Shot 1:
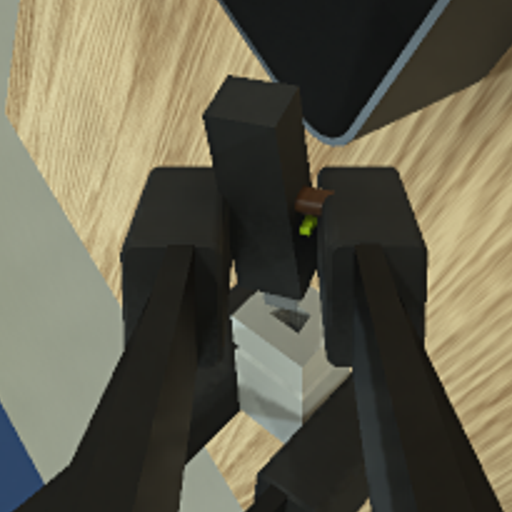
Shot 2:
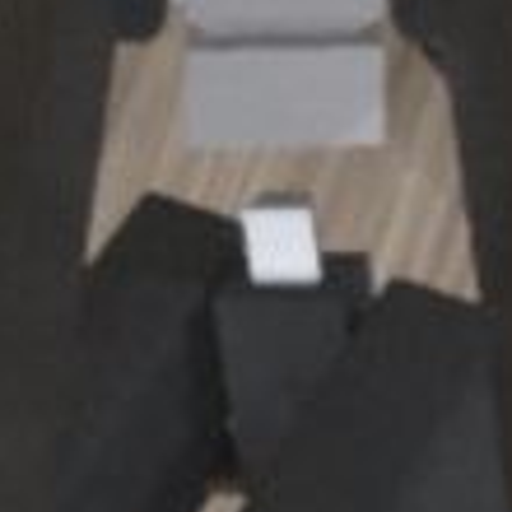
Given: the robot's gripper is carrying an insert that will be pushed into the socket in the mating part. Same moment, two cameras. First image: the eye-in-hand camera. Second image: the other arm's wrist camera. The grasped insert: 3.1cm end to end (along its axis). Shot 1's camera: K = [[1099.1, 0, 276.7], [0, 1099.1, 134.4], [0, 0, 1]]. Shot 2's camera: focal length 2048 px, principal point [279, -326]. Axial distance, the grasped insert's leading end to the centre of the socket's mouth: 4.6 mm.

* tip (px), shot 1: [285, 300]
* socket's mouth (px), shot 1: [292, 315]
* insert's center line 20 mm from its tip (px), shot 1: [264, 177]
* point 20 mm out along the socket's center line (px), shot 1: [290, 209]
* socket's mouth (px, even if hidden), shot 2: [281, 116]
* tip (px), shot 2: [281, 198]
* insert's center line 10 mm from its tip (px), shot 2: [304, 355]
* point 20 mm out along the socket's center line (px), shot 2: [283, 432]
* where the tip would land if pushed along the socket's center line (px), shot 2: [281, 124]
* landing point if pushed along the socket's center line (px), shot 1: [285, 322]
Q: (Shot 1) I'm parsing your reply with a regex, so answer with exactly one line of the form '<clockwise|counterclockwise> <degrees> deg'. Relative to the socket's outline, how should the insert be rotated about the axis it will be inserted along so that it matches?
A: clockwise 19.6 deg
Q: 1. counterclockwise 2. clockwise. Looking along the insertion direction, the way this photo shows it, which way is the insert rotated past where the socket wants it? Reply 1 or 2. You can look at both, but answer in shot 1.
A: 1
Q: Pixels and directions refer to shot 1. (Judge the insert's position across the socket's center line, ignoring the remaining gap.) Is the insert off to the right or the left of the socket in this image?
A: The left
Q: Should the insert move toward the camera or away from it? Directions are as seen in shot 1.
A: away
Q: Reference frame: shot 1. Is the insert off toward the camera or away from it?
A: toward
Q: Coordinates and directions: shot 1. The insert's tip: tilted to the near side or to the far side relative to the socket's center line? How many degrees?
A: 5.1° to the near side
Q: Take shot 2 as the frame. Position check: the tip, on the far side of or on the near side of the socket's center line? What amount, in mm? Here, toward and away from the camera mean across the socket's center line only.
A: 1.3 mm to the near side
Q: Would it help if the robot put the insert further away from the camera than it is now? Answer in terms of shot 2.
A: Yes
